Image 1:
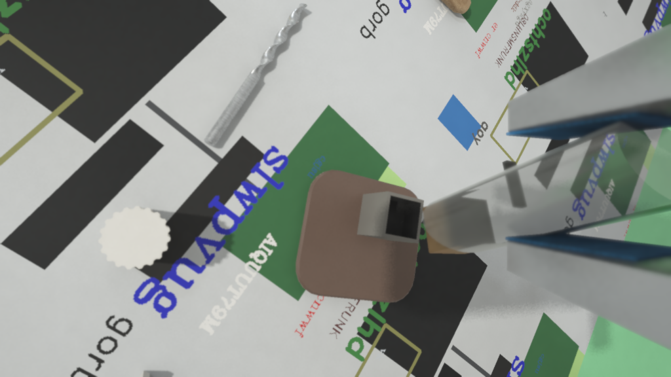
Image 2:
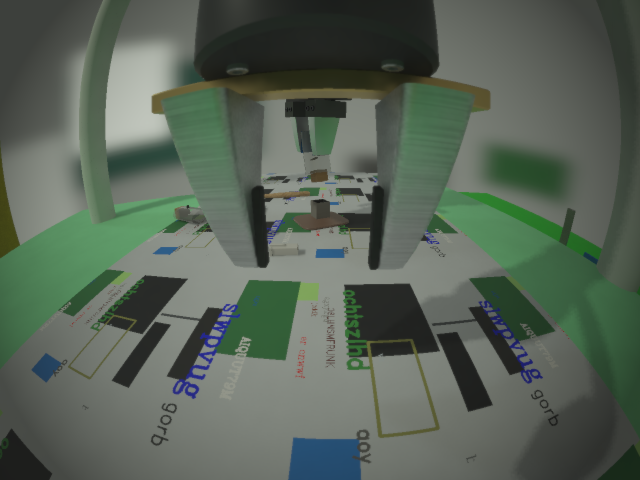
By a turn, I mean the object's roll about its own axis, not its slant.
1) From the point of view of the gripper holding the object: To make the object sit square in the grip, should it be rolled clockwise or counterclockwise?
counterclockwise

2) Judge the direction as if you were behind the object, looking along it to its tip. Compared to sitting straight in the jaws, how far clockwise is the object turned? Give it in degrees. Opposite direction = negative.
+6
